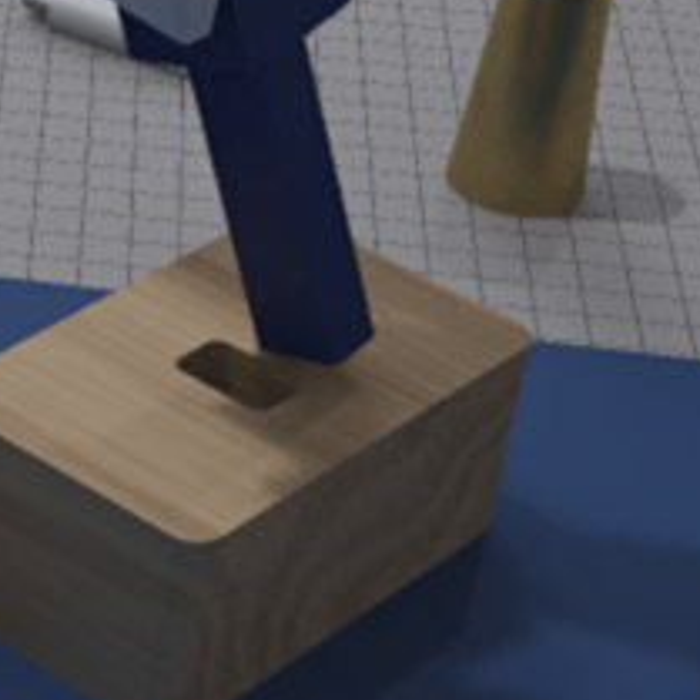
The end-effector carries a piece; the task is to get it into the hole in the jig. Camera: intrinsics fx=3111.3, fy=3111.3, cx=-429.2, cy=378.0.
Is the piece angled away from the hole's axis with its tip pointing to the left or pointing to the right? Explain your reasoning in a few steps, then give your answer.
Tip at (316, 340)
50 mm back along its center line: (259, 109)
If it were straight, that would be at (359, 109)
The difference has a component of 98.1 px to the left
At about 5.63 px/mm, that's 98.1 / 5.63 = 17.4 mm
Its upper end leans asin(17.4 / 50) = 20° that way, so its tip points to the right
Final answer: Right
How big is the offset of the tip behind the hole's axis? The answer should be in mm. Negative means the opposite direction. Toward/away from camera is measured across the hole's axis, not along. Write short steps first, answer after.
Tip at (316, 340), hole at (238, 374)
Gap along the axis ≈ 4.1 mm
Pushed straight in, it lands at (312, 357)
Its miss has a component of 29.3 px away from the viewer
Scale that way ≈ 2.84 px/mm
Offset = 29.3 / 2.84 = 10.3 mm
Final answer: 10.3
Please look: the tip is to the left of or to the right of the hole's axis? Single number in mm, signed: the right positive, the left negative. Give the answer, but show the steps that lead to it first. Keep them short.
Tip at (316, 340), hole at (238, 374)
Gap along the axis ≈ 4.1 mm
Pushed straight in, it lands at (312, 357)
Its miss has a component of 70.1 px to the right
Scale that way ≈ 5.4 px/mm
Offset = 70.1 / 5.4 = 13.0 mm
Final answer: 13.0
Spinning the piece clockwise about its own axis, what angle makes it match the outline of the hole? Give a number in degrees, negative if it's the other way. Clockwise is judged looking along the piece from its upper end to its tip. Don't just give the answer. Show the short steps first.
Across its tip, its midline runs from (294, 357) to (337, 322)
Matched to the hole, that would run from (295, 358) to (337, 322)
So it's rolled about 1° clockwise
Final answer: -1
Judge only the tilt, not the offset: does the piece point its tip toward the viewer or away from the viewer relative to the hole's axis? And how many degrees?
0°
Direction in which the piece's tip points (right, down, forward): [0.31, 0.84, 0.45]
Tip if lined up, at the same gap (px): (241, 357)
